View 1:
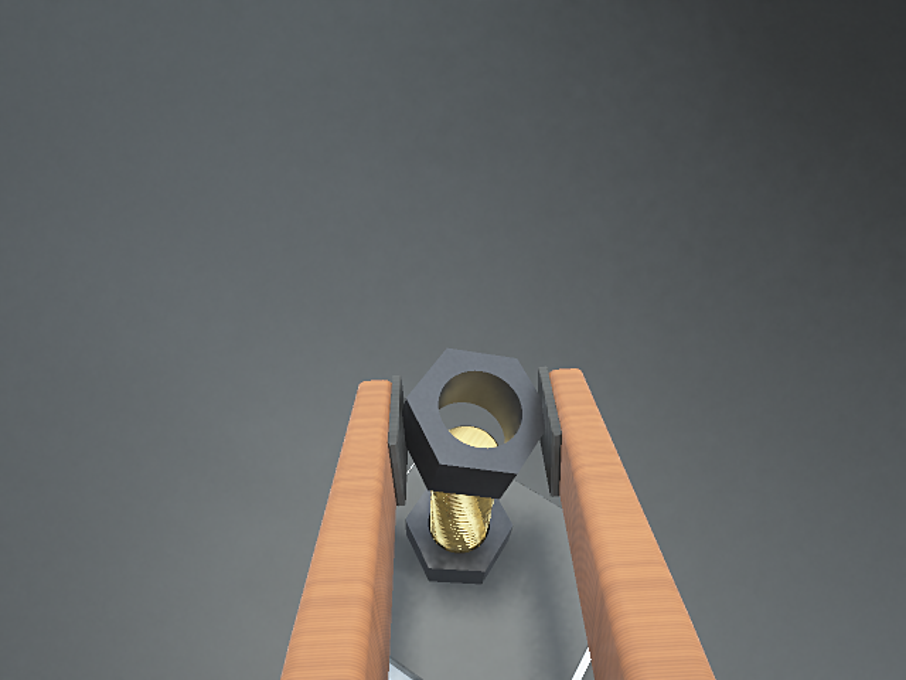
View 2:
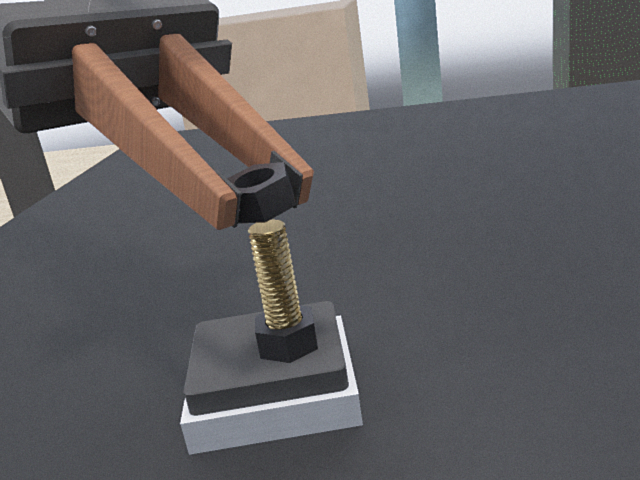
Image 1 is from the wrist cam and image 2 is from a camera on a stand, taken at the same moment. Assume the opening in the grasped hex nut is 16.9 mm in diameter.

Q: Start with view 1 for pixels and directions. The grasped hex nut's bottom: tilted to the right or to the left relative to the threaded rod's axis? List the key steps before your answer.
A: Bottom at (466, 437)
10 mm back along its center line: (476, 416)
If it were straight, that would be at (468, 416)
The difference has a component of 8.2 px to the right
At about 5.01 px/mm, that's 8.2 / 5.01 = 1.6 mm
Its back end leans asin(1.6 / 10) = 9° that way, so its bottom points to the left
Answer: Left

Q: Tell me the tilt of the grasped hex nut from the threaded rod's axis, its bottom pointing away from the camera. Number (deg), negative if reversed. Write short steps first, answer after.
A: Bottom at (466, 437)
10 mm back along its center line: (476, 416)
If it were straight, that would be at (468, 416)
The difference has a component of 1.2 px further from the camera
At about 4.48 px/mm, that's 1.2 / 4.48 = 0.3 mm
Its back end leans asin(0.3 / 10) = 2° that way, so its bottom points nearer to the camera
Answer: -2
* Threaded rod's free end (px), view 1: (467, 456)
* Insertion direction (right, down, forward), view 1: [-0.03, 0.54, 0.84]
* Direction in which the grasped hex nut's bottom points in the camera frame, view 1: [-0.20, 0.54, 0.82]
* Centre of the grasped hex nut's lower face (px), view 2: (264, 207)
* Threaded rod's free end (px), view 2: (266, 226)
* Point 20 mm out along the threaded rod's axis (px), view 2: (257, 180)
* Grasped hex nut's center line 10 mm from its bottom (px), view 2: (257, 185)
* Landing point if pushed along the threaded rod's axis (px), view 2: (268, 226)
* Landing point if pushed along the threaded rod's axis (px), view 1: (464, 454)

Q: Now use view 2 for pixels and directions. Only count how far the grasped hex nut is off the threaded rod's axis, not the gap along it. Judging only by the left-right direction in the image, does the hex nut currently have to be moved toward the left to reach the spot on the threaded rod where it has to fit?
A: Yes

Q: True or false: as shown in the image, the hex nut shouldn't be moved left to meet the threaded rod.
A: False

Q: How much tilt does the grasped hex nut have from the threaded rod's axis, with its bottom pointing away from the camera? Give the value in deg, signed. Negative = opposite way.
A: 5
